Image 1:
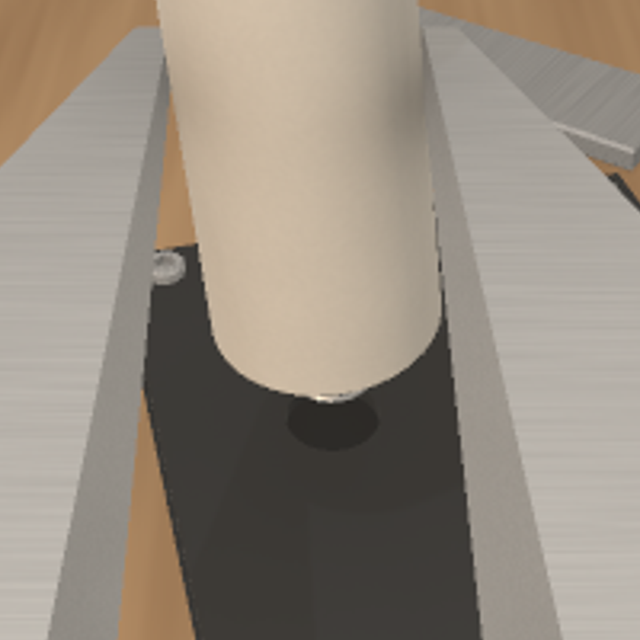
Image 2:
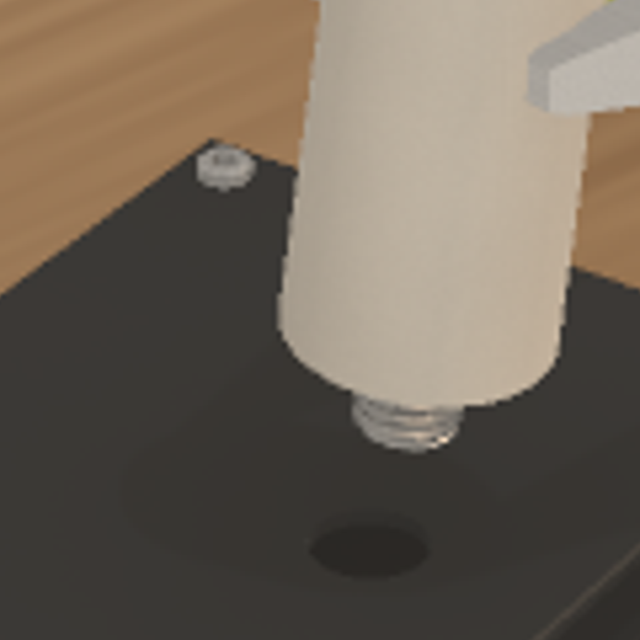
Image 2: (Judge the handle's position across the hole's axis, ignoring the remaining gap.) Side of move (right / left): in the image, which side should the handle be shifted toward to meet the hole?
Left
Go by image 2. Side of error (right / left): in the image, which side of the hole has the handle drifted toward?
Right
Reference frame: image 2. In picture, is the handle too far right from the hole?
Yes
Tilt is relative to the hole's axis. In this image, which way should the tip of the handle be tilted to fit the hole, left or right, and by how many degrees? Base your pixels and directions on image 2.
Right, 6 degrees
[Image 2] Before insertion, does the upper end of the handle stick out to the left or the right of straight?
right
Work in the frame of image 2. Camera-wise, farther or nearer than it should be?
Farther
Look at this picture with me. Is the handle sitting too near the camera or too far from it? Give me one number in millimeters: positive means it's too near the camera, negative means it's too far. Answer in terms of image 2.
-3.3 mm
